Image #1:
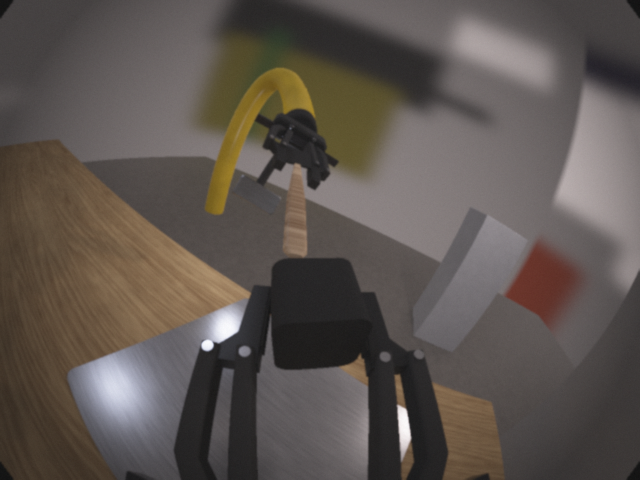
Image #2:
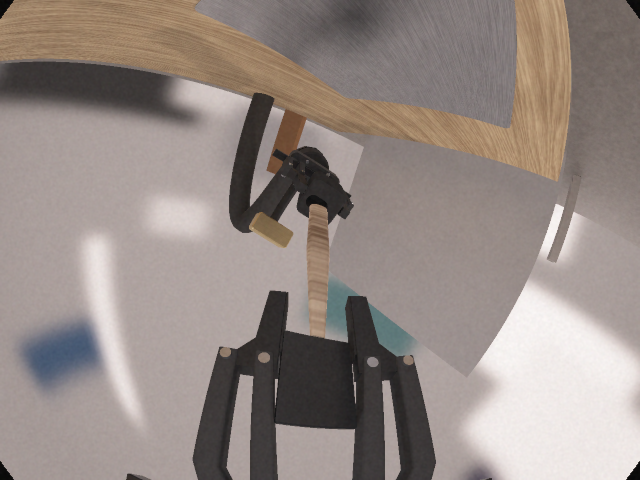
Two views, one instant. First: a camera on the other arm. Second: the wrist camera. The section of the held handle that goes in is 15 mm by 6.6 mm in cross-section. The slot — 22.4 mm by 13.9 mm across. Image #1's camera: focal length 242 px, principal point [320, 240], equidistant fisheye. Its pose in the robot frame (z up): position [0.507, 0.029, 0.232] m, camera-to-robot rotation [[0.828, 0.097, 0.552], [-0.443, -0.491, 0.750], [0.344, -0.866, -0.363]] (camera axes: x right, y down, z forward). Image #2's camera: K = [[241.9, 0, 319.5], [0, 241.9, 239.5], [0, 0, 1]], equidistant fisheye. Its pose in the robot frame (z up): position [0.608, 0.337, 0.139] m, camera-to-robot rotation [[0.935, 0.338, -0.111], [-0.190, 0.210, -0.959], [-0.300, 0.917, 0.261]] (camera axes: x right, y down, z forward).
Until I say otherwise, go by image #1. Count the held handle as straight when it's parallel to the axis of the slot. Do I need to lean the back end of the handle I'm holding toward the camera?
No.
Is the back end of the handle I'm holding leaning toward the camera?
Yes.
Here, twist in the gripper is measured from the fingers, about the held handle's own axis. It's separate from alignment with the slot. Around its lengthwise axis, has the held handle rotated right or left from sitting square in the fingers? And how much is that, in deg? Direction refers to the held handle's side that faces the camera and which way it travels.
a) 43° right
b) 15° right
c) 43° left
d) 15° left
d
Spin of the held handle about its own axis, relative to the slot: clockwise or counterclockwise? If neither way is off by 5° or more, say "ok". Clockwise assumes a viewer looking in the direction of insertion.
counterclockwise
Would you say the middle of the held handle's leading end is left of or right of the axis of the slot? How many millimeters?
left, 3.5 mm
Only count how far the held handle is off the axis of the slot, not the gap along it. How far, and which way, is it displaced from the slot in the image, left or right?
3.5 mm left
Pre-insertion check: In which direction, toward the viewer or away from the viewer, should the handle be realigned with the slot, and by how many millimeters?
Toward the viewer, 5.5 mm
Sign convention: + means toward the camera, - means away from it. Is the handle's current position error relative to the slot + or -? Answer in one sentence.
The error is -.
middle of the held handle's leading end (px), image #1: [295, 256]
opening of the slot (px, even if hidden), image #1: [304, 281]
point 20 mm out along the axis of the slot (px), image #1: [301, 256]
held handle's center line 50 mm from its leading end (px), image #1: [295, 207]
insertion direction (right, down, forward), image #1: [0.14, 0.58, -0.80]
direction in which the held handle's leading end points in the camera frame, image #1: [0.06, 0.68, -0.73]
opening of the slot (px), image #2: [316, 204]
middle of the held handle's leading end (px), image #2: [318, 206]
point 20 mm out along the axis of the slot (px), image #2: [317, 211]
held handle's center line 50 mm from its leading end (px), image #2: [318, 240]
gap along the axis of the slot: 27.1 mm
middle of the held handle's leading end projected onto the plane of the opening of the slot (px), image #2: [317, 197]
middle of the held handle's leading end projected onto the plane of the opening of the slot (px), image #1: [298, 290]
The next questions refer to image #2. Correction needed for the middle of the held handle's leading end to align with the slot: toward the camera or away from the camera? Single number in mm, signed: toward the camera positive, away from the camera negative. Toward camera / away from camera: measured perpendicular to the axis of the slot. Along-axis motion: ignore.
-6.4
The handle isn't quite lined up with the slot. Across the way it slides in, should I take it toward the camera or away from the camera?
away
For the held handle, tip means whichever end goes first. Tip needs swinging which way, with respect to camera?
Away from the camera.
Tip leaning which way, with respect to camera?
Toward the camera.
